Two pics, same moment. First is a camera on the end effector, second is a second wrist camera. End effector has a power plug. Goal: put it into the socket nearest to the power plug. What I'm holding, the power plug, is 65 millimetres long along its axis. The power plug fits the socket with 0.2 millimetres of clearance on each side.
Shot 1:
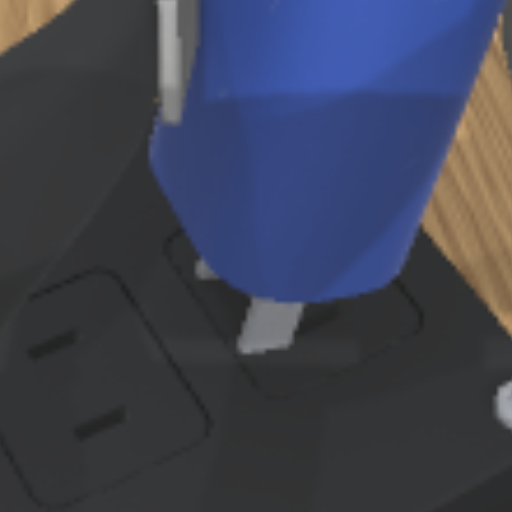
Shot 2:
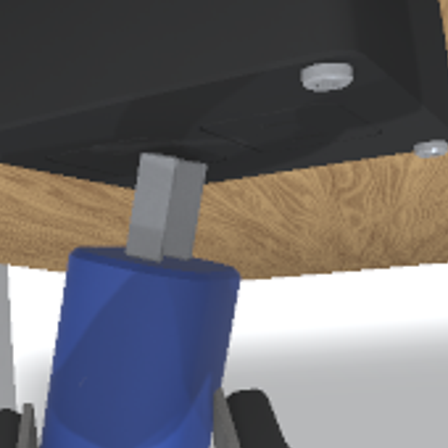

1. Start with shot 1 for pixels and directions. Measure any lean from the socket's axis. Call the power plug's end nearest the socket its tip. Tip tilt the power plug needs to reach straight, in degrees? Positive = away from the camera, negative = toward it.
+10°

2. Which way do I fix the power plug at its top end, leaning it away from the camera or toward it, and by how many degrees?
Toward the camera, 10°

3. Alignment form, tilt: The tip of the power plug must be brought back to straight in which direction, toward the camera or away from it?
The tip must be brought back 10° away from the camera.

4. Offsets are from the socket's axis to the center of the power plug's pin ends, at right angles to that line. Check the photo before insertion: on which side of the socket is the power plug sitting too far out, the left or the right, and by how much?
The left, 6.2 mm

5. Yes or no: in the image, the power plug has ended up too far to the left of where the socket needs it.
Yes

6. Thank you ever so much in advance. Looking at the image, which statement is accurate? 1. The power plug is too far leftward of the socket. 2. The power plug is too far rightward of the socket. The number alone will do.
1

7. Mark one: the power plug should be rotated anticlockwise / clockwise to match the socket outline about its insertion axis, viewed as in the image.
anticlockwise

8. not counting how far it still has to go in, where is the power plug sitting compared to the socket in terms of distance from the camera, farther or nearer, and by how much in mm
nearer, 5.0 mm

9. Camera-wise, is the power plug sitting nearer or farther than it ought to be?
nearer

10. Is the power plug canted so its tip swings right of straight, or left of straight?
Left
